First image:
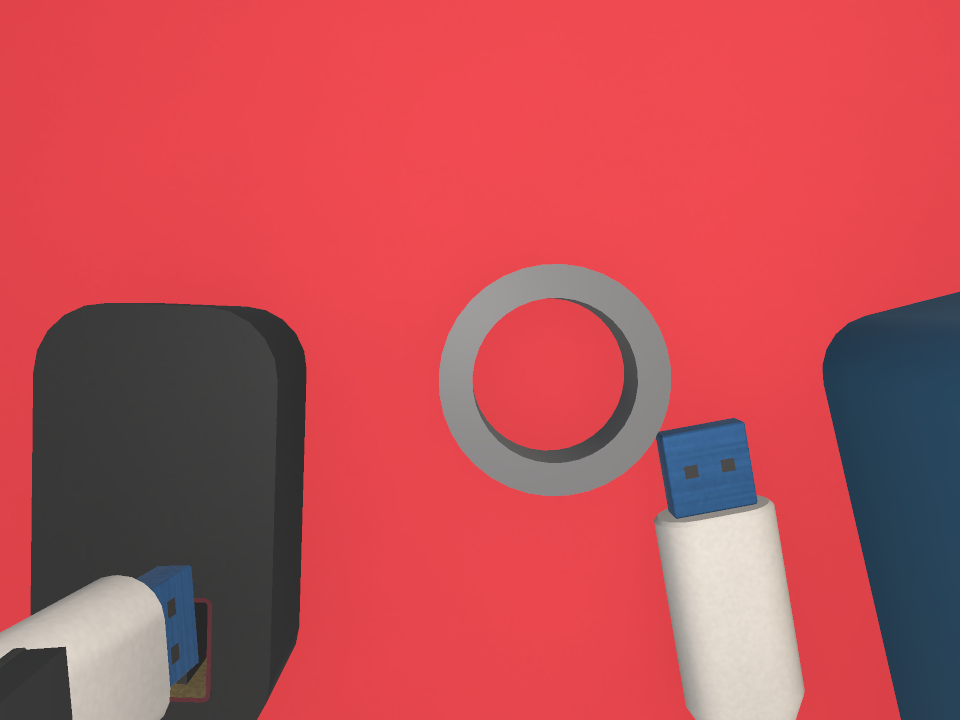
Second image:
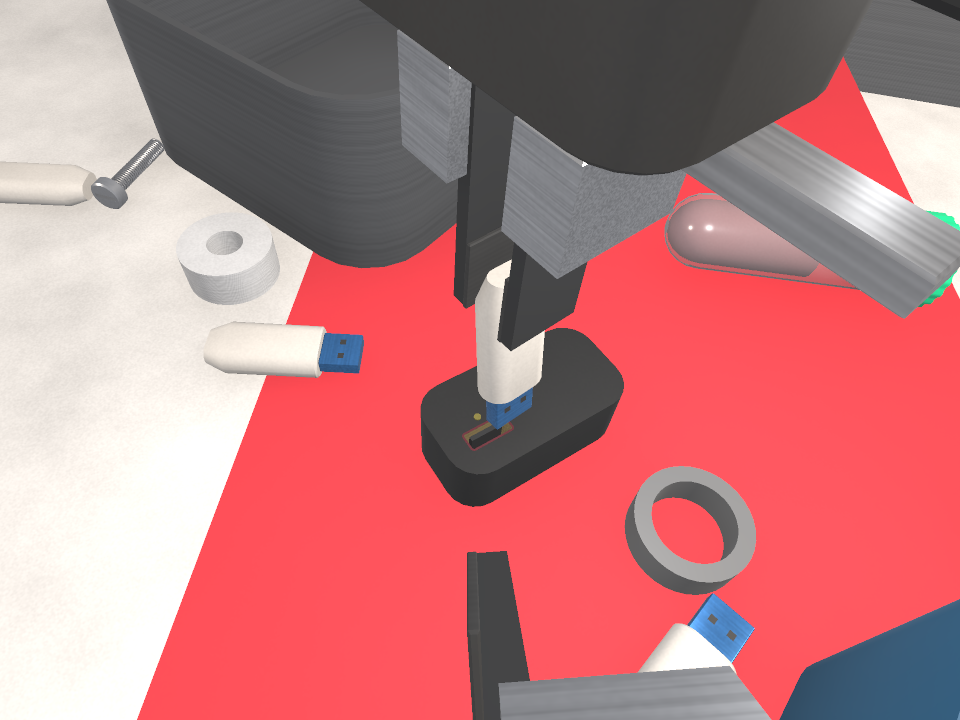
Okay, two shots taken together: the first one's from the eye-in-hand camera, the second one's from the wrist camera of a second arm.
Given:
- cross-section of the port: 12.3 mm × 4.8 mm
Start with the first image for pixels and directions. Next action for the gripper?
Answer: Swing the held USB connector's rear end 8 degrees to the right, pivoting on its tip. Twist it 6 degrees clockwise, as seen from its rear end. Shift the held USB connector 6 mm toward the bottom of the picture. Then push it straight in.
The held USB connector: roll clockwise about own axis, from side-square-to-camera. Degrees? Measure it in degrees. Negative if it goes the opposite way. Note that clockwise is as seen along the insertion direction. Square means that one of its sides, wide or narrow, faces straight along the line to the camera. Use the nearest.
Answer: 33
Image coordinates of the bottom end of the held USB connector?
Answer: (178, 614)
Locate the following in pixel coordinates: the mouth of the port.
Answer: (187, 649)
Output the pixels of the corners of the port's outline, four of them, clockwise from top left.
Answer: (169, 601), (207, 602), (205, 698), (167, 697)
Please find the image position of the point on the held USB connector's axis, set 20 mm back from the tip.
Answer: (82, 684)
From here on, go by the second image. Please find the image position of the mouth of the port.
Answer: (488, 431)
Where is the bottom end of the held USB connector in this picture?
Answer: (509, 413)
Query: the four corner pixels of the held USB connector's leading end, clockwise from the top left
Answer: (485, 419), (520, 396), (532, 406), (497, 430)
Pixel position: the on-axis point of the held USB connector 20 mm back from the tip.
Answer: (510, 359)
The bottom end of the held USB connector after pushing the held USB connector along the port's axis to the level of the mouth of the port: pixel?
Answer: (507, 421)
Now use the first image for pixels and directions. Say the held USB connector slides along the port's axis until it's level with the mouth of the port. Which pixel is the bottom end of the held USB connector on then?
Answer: (189, 602)
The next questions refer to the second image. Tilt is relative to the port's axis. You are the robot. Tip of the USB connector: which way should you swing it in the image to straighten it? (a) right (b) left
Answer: b
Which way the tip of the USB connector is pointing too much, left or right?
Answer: It points too much to the right.
